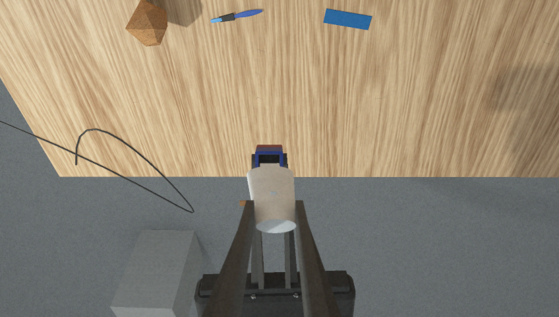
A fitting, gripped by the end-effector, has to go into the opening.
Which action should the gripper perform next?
Swing the fitting's rear end 2 deg left, pivoting on its leading end. Shift the fitting 0.0019 m up in the image. Then guide it straight in.
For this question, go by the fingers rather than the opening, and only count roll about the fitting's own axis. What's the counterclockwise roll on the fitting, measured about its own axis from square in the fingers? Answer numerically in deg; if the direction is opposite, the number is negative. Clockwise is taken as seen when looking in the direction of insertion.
0
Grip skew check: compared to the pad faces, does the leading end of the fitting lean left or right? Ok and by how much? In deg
Left, 3 deg
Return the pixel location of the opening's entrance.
(269, 161)
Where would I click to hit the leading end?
(269, 168)
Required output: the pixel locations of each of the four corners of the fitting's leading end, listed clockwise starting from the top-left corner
(260, 163), (278, 163), (278, 174), (260, 174)
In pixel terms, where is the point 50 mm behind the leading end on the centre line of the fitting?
(272, 197)
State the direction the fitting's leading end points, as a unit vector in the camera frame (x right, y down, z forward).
[-0.06, -0.24, 0.97]
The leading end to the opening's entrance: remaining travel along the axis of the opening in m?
Can't tell exactly when looking along the axis: roughly 0.0000 to 0.0150 m. A look from the side would help.
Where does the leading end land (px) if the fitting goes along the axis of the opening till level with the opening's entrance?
(269, 164)
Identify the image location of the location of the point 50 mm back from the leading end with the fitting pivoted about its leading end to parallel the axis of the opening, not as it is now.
(268, 194)
